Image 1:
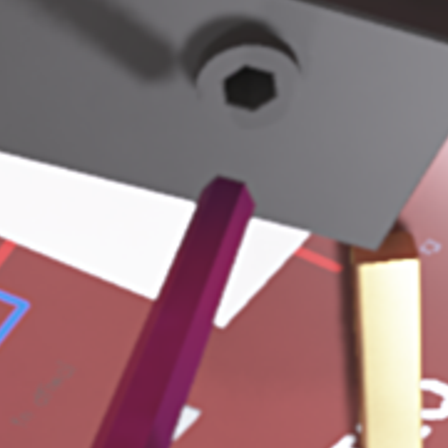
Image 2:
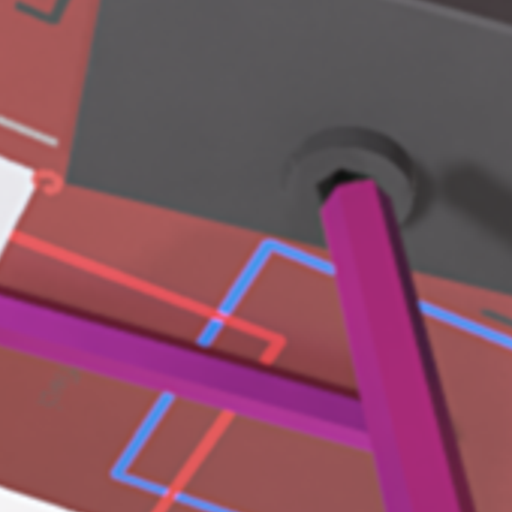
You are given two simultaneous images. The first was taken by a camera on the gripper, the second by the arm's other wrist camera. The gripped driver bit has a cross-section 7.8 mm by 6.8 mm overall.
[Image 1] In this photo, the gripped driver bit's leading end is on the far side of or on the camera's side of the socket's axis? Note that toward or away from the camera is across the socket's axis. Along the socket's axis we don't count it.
far side
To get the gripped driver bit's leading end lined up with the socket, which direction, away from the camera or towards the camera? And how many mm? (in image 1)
towards, 9 mm
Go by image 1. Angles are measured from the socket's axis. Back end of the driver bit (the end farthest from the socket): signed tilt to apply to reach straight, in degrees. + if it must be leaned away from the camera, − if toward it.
9°
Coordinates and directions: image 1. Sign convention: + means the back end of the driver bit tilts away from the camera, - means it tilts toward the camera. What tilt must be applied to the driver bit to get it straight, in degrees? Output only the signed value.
+9
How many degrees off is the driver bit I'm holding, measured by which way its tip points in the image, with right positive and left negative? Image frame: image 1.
18°
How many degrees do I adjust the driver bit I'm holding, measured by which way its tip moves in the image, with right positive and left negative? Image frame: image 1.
-18°
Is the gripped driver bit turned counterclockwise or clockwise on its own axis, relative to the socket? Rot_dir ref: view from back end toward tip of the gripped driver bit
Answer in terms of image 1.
counterclockwise
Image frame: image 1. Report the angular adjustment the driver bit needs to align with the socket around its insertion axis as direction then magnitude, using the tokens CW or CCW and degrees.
CW 16
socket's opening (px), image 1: (249, 88)
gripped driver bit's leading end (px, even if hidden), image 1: (229, 195)
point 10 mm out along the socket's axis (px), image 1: (256, 137)
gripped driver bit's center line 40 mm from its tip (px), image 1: (137, 429)
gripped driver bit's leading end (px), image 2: (355, 200)
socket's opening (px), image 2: (349, 194)
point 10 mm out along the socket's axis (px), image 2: (335, 257)
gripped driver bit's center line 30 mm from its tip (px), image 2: (414, 445)
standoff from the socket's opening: 11 mm
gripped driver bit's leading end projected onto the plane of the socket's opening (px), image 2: (370, 133)
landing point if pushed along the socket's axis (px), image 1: (223, 140)
